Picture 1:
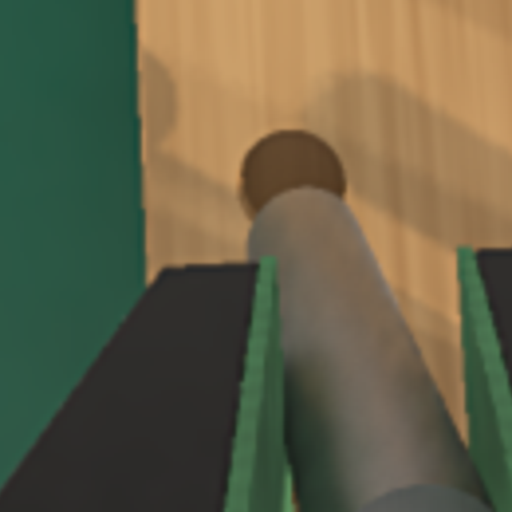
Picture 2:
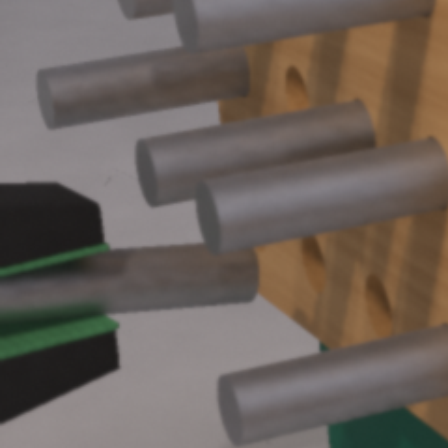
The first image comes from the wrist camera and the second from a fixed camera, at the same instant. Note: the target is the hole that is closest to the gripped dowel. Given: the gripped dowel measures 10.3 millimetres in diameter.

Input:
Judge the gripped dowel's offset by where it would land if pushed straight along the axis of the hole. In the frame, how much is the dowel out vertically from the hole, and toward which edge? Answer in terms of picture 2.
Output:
0.8 mm, toward the top edge
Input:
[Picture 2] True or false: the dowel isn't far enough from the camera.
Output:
True
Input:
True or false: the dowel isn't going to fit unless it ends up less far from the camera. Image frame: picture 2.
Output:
False
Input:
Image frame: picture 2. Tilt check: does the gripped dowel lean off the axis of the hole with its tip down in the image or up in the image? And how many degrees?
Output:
7 degrees down
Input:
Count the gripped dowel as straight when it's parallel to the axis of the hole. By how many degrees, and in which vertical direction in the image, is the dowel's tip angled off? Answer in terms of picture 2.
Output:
7° down
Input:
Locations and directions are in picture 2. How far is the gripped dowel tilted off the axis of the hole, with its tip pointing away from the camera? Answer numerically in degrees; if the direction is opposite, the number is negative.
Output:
8
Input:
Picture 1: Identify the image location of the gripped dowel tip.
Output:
(304, 247)
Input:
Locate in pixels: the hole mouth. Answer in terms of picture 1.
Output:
(291, 185)
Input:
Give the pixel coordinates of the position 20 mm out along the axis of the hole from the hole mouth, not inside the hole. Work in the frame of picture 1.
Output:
(280, 246)
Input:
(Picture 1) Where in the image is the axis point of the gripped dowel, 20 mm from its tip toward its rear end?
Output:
(341, 356)
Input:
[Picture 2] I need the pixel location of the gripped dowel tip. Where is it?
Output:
(246, 271)
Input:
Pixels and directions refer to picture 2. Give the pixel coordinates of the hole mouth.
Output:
(313, 262)
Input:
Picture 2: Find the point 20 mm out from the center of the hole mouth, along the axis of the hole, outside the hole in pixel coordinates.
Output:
(198, 286)
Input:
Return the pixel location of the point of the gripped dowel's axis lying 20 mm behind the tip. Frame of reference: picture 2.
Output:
(130, 280)
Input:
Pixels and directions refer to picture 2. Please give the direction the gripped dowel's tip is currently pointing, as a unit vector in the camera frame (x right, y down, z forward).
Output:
[0.83, -0.05, 0.55]
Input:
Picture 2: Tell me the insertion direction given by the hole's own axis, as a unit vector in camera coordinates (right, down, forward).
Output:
[0.88, -0.18, 0.43]
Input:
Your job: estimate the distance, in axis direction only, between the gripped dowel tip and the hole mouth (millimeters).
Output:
12.4
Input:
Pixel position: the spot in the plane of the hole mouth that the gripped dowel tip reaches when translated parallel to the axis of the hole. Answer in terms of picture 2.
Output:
(317, 256)
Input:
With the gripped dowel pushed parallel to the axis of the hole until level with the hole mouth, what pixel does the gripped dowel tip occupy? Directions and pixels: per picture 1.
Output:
(308, 208)
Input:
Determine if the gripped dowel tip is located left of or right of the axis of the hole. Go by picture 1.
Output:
Right
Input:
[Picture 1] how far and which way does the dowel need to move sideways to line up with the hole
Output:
1.7 mm left
